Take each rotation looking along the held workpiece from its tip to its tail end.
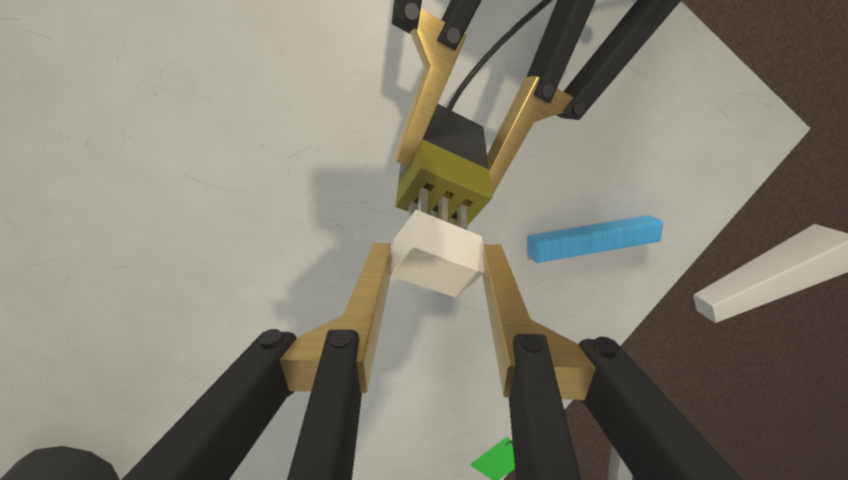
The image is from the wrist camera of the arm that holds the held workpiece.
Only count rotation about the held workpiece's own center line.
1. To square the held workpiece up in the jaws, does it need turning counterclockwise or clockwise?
clockwise
